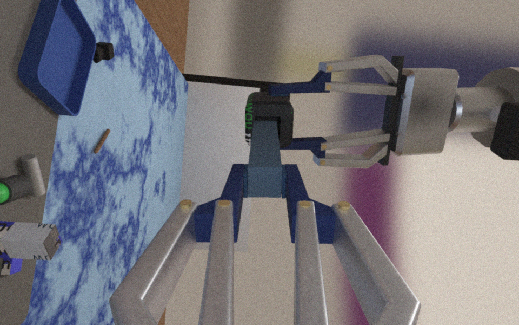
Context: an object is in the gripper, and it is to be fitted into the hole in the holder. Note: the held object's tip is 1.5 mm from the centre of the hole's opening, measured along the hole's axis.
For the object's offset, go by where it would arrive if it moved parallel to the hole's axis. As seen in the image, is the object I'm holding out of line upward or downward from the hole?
downward

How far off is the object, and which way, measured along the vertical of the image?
2 mm toward the bottom

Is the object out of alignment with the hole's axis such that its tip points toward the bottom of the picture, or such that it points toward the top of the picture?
Up

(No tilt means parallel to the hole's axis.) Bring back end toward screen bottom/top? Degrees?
Toward screen top, 2°

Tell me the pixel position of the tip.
(265, 131)

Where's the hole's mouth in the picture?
(267, 128)

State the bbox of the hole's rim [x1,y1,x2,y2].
[254, 116, 280, 141]

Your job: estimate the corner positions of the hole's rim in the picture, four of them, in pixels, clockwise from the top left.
(254, 116), (280, 116), (280, 141), (255, 141)

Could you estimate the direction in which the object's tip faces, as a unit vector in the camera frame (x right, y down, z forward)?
[0.02, -0.38, 0.92]

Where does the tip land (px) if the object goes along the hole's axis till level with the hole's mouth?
(265, 131)

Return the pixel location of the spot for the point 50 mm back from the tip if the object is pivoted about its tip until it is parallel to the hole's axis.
(266, 152)

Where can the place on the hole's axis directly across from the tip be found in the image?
(267, 129)
